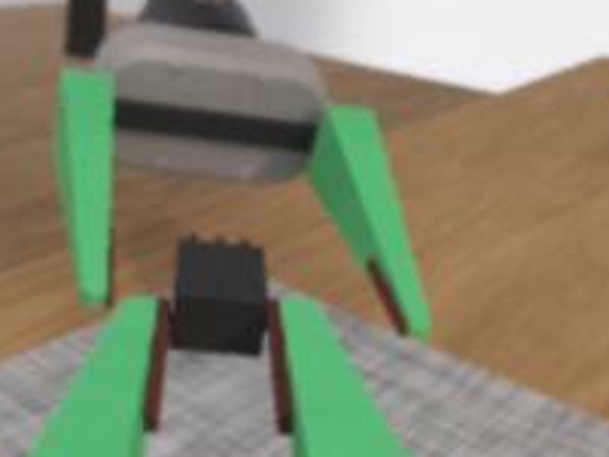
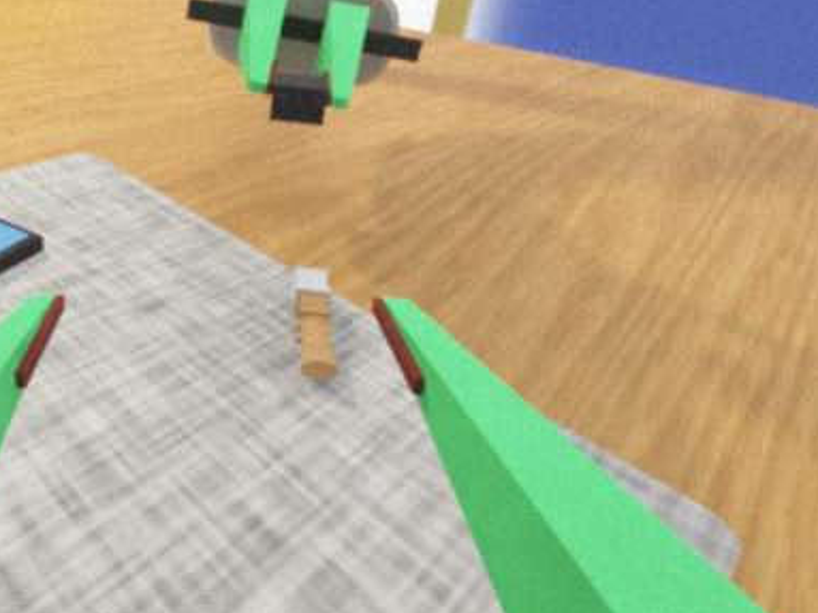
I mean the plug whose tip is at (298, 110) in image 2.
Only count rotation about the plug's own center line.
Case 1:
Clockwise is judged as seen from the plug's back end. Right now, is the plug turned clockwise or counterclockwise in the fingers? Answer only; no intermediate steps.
clockwise
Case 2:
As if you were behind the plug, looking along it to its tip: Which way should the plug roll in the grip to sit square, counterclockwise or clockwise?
counterclockwise
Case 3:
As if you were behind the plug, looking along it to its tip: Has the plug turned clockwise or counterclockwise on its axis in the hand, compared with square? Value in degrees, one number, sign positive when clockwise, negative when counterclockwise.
5.5
